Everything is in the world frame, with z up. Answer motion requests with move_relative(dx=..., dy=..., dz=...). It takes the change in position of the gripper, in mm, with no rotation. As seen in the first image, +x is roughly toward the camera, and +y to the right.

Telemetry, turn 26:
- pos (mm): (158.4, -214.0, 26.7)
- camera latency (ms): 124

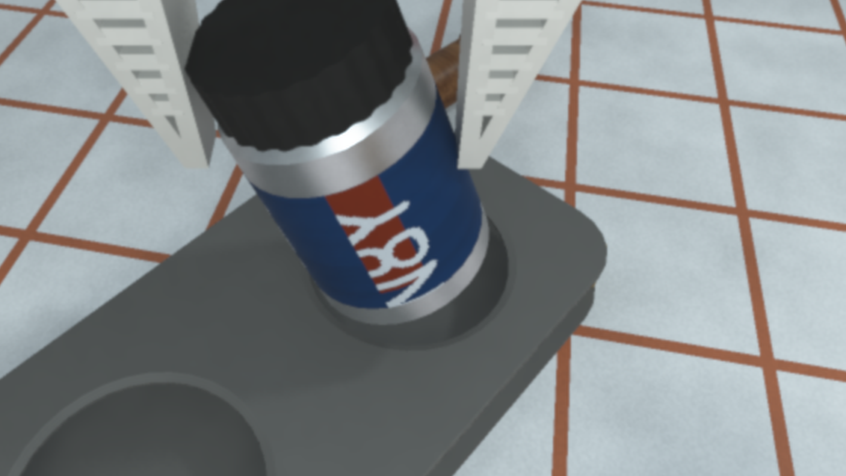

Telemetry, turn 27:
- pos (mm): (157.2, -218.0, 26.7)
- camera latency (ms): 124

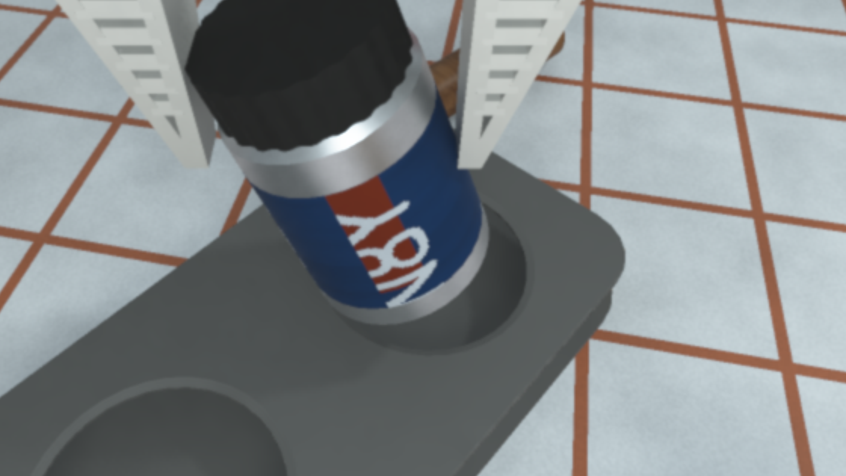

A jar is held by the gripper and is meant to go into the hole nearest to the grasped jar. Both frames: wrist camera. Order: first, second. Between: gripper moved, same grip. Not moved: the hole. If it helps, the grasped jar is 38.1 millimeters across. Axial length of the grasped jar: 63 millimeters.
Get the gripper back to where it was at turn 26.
move_relative(dx=1.2, dy=4.0, dz=0.0)

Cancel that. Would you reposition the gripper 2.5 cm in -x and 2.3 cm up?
move_relative(dx=-25.0, dy=0.0, dz=23.0)

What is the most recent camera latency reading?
124 ms
